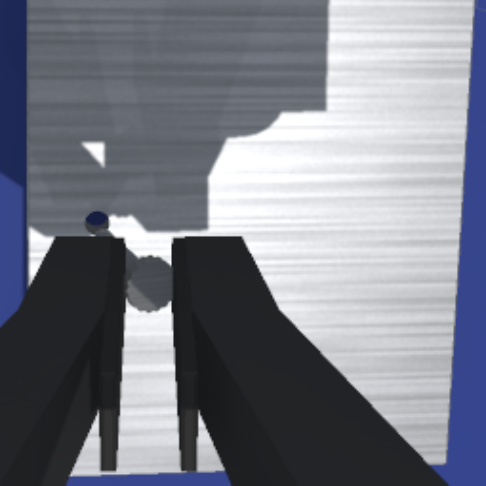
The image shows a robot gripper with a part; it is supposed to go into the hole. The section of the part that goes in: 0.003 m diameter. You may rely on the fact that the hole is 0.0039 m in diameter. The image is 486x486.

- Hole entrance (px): (97, 223)
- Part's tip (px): (102, 238)
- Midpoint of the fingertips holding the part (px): (148, 273)
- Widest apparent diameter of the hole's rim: 25 px
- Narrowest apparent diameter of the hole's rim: 24 px
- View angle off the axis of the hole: 18°
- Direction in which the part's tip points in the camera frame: [-0.37, -0.15, 0.92]
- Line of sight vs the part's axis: 27°
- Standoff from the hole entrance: 7.0 mm
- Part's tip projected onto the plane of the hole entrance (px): (100, 223)
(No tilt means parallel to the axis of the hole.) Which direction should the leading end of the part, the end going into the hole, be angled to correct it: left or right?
right
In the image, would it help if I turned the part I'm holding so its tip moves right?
Yes
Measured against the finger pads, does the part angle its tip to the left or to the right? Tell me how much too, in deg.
21° left
